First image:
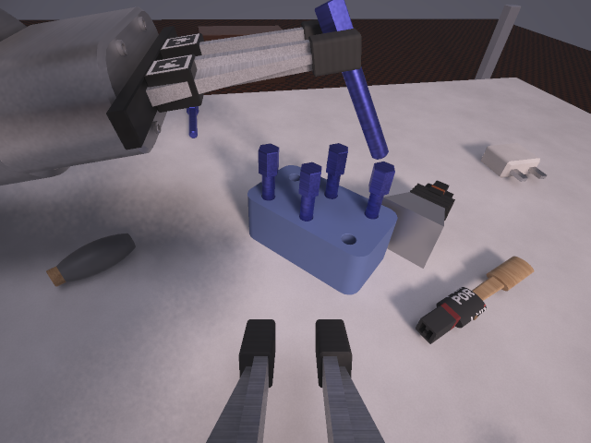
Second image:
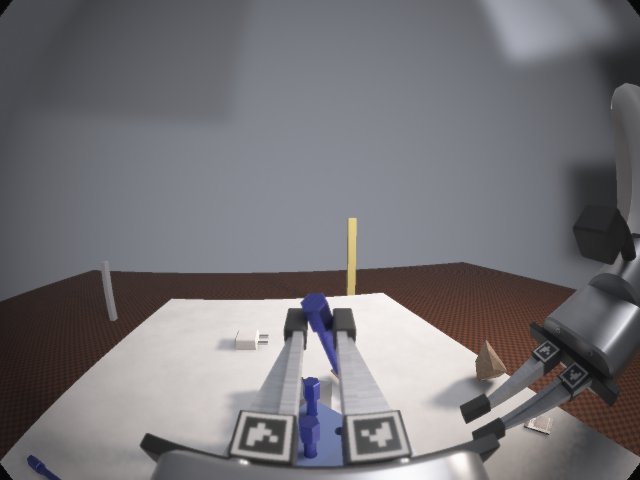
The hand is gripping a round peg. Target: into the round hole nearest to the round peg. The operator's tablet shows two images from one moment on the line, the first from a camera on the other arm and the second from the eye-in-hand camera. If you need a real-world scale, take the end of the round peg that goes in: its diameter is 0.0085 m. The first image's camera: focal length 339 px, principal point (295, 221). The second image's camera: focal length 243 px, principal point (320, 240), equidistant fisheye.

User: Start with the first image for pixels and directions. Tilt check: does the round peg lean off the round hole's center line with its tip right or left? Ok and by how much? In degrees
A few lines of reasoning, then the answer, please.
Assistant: Tip at (380, 156)
50 mm back along its center line: (345, 53)
If it were straight, that would be at (410, 45)
The difference has a component of 61.7 px left
At about 2.47 px/mm, that's 61.7 / 2.47 = 25.0 mm
Its back end leans asin(25.0 / 50) = 30° that way, so its tip points right
So: Right, 30°
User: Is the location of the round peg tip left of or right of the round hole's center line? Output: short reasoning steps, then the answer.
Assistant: Tip at (380, 156), round hole at (348, 239)
Gap along the axis ≈ 56.1 mm
Pushed straight in, it lands at (359, 236)
Its miss has a component of 10.1 px right
Scale that way ≈ 1.69 px/mm
Offset = 10.1 / 1.69 = 6.0 mm
So: Right
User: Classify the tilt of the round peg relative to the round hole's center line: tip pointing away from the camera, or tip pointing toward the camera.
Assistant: Toward
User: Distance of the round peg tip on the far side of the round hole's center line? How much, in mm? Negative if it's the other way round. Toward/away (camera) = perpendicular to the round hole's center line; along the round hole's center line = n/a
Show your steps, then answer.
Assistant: The first image: tip at (380, 156), round hole at (348, 239)
The second image: tip at (340, 370), round hole at (340, 430)
Let g be the gap along the axis, d the offset away from the first image's camera, and s the offset to the right in the first image
s ≈ 6.0 mm
In the first image it looks 43.2 mm out along the axis: 0.72 g + 0.69 d - 0.01 s = 43.2
In the second image it looks -2.2 mm across the axis (right is positive): -0.96 d + 0.29 s = -2.2
Solving: g = 56.2 mm, d = 4.1 mm
So: 4.1
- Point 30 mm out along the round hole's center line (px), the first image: (357, 199)
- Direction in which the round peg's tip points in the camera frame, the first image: [0.41, 0.78, 0.46]
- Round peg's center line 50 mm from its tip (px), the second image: (323, 327)
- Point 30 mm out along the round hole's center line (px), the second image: (341, 404)
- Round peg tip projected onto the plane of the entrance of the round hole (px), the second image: (337, 424)
